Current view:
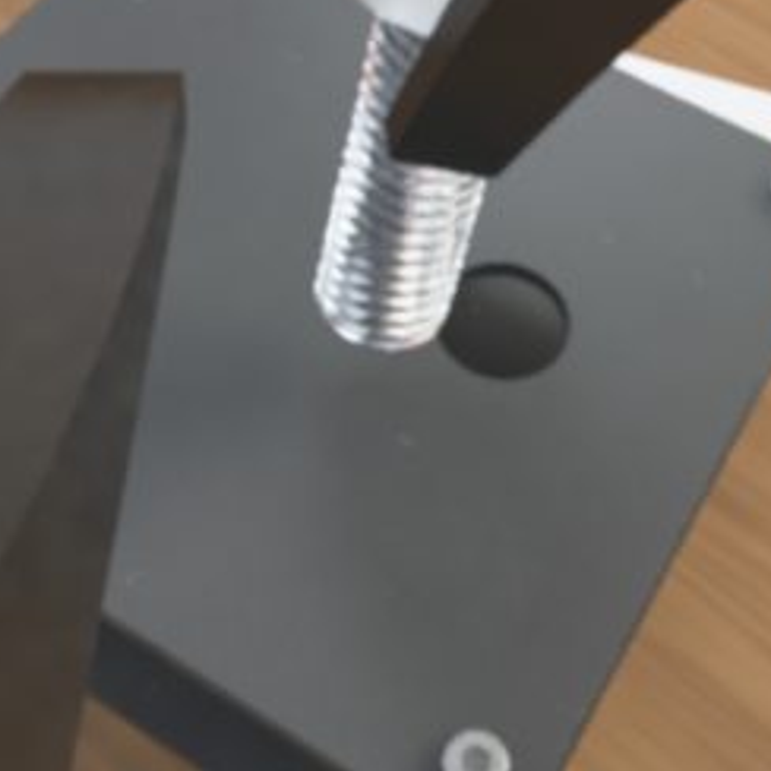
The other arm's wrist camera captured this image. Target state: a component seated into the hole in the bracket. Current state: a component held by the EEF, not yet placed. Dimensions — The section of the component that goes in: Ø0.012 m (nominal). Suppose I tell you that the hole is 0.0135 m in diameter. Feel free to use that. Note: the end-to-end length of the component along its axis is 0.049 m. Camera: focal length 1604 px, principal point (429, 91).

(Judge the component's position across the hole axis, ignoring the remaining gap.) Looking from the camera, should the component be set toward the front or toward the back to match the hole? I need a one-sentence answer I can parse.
It should be set toward the back.

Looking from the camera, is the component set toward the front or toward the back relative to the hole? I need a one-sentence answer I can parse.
It is set toward the front.

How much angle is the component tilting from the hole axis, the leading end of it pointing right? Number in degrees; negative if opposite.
-6

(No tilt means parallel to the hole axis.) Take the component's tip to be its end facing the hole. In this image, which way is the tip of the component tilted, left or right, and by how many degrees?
Left, 6 degrees

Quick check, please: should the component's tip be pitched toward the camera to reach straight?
No
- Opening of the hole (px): (502, 319)
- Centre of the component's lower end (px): (379, 304)
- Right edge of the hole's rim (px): (570, 328)
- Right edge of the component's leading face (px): (442, 317)
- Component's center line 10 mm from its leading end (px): (399, 225)
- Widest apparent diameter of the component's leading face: 128 px
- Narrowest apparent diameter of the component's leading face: 93 px
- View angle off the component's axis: 44°
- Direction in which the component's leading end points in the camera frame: [-0.19, 0.76, 0.62]
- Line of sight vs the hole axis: 32°
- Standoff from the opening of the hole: 11 mm
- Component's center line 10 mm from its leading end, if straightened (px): (384, 241)
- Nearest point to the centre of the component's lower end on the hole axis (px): (513, 256)
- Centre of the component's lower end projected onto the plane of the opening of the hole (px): (375, 366)
